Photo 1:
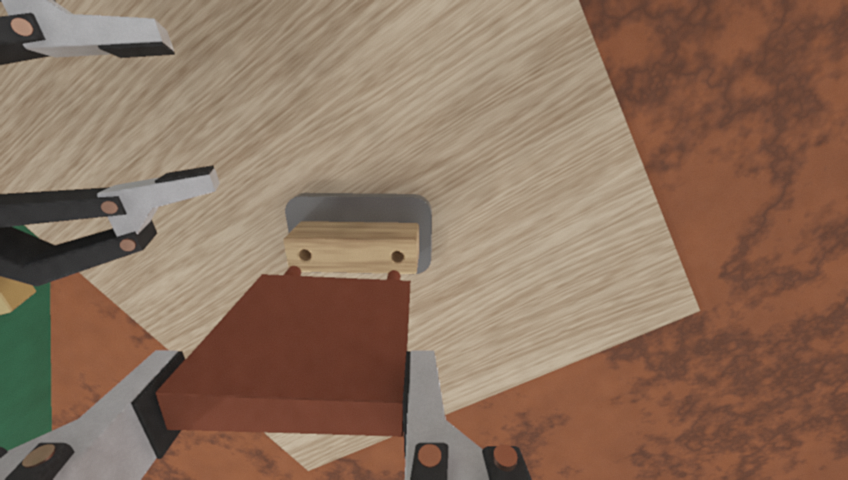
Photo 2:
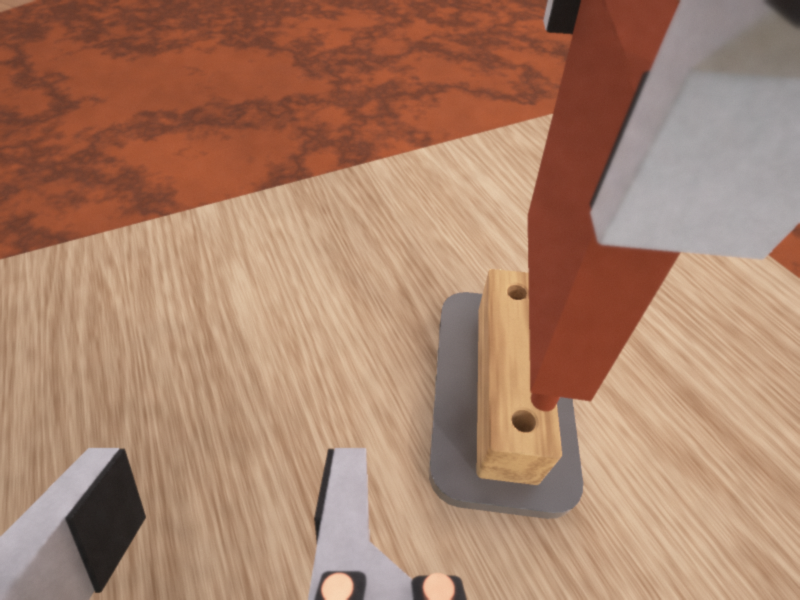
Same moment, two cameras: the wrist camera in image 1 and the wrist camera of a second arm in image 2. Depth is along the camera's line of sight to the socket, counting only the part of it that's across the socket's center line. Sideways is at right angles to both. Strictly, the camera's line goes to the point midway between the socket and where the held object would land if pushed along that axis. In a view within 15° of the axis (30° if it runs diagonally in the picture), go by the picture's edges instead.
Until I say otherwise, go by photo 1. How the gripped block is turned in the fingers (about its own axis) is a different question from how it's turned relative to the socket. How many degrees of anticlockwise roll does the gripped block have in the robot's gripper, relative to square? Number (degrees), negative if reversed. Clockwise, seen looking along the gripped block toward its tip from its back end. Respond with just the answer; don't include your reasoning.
-3.2
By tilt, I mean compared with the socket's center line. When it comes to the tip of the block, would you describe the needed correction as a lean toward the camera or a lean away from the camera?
Toward
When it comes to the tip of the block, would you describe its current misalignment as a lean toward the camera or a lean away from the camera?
Away
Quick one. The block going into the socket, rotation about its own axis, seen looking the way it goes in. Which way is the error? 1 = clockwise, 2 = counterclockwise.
1
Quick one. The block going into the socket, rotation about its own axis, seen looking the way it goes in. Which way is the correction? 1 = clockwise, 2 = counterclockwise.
2
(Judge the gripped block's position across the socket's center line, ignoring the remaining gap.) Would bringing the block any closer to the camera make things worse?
No
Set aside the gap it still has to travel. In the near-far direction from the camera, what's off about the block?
It's too far from the camera.
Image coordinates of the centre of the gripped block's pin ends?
(344, 273)
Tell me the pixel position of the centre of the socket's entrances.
(350, 256)
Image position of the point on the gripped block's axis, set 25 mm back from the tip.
(332, 301)
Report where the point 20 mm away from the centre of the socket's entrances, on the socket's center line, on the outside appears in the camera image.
(340, 276)
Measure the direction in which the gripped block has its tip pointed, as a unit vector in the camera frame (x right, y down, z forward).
[-0.01, -0.38, 0.92]
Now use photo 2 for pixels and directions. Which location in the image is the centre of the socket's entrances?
(520, 349)
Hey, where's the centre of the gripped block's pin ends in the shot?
(540, 329)
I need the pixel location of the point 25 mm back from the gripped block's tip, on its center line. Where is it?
(562, 268)
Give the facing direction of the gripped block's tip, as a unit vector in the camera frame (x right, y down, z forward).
[0.00, 0.67, 0.75]
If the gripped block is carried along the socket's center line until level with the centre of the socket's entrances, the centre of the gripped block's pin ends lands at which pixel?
(530, 351)
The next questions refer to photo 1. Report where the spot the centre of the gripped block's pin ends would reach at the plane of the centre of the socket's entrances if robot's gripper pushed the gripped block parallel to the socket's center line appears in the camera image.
(350, 261)
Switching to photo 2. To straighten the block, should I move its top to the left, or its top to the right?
Top to the right
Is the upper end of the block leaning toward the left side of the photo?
Yes
